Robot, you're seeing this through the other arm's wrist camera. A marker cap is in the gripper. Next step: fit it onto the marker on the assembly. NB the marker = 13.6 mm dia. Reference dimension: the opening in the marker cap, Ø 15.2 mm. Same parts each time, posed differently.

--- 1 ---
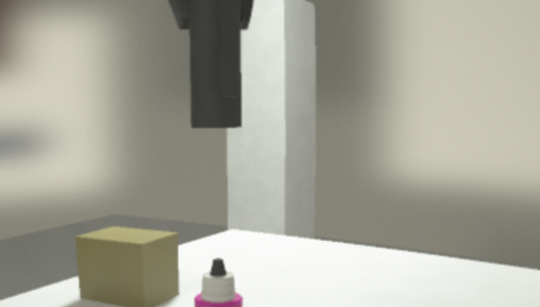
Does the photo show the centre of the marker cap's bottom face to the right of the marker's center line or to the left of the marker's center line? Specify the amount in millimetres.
0 mm

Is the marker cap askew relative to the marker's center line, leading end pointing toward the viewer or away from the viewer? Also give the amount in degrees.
0 degrees

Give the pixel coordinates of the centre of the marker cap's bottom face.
(216, 127)

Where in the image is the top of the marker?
(218, 259)

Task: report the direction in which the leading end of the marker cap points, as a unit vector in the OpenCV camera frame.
[0.01, 0.96, 0.26]

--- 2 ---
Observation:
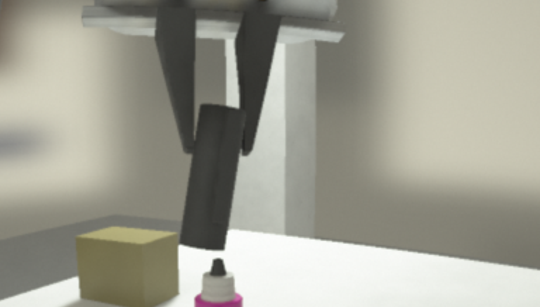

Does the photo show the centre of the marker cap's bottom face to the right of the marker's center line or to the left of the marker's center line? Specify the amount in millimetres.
6 mm left

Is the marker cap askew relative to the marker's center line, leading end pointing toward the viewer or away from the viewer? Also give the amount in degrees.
7 degrees toward

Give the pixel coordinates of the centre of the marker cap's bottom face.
(201, 247)

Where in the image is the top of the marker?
(218, 259)

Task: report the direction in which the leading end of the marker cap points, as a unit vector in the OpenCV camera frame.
[-0.15, 0.98, 0.15]

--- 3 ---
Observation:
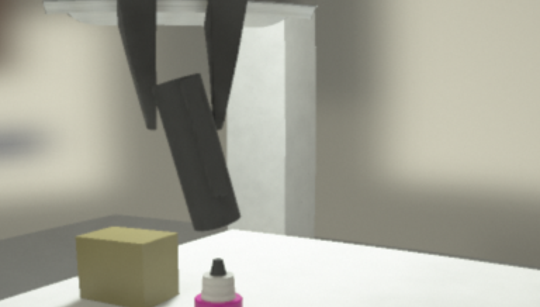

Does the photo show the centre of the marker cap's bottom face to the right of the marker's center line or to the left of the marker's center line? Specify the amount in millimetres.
0 mm

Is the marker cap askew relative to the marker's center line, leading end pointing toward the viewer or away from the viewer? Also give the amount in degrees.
2 degrees away

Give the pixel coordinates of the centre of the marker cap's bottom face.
(217, 223)

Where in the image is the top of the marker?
(218, 259)

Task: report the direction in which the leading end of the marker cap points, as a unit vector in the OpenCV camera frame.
[0.27, 0.92, 0.29]

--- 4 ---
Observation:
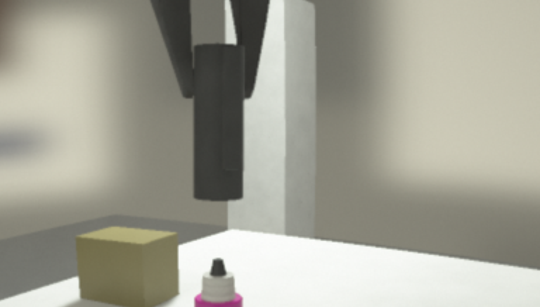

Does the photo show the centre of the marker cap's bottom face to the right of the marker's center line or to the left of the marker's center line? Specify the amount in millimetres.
0 mm

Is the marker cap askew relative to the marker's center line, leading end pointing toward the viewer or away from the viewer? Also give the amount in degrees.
0 degrees

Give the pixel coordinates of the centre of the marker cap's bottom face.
(218, 197)

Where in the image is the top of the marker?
(218, 259)

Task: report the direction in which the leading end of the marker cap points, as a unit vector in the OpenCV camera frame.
[0.00, 0.96, 0.27]

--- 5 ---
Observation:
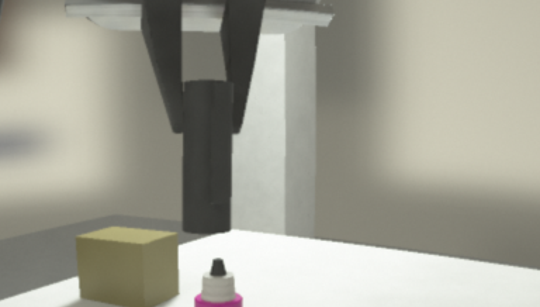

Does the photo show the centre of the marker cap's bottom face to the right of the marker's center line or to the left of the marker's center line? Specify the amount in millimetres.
4 mm left

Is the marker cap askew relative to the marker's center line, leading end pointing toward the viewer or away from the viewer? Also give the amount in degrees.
3 degrees toward

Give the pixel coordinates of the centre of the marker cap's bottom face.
(206, 231)

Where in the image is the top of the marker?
(218, 259)

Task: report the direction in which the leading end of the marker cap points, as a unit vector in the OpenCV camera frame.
[-0.01, 0.98, 0.21]

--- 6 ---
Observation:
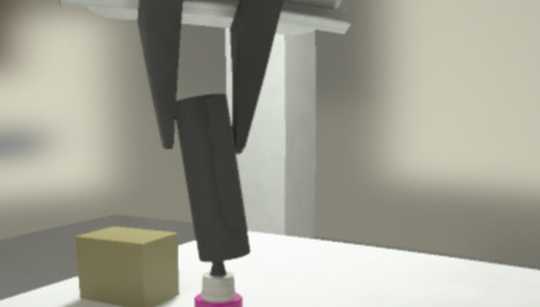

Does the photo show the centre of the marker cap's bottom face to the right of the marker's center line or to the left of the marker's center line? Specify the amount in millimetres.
3 mm right

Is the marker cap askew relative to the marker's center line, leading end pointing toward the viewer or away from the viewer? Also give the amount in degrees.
4 degrees toward

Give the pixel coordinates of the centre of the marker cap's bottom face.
(225, 256)

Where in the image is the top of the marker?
(218, 259)

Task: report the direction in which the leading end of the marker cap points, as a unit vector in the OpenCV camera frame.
[0.16, 0.97, 0.20]

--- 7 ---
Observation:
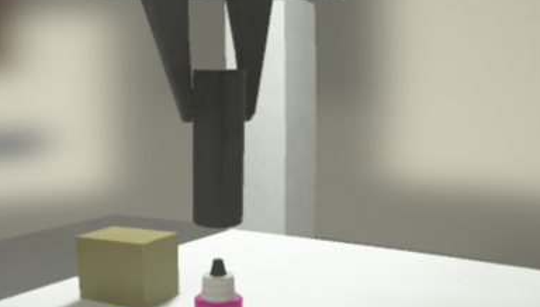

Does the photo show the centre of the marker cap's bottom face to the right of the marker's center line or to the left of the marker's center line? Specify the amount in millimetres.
0 mm

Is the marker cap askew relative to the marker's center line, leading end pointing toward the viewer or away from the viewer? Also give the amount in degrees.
7 degrees away

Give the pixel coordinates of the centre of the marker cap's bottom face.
(217, 221)

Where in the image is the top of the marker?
(218, 259)

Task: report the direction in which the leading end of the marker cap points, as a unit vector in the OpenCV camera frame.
[-0.01, 0.93, 0.37]

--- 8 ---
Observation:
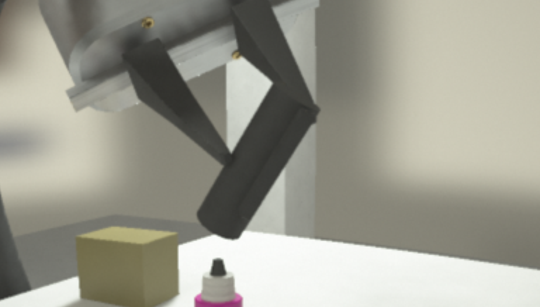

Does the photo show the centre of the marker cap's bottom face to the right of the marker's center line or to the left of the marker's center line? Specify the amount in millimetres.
0 mm

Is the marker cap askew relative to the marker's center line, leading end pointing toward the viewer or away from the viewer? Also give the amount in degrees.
17 degrees away

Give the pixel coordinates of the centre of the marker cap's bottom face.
(218, 224)

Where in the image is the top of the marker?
(218, 259)

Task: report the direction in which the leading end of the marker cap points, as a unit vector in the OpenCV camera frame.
[-0.47, 0.74, 0.48]
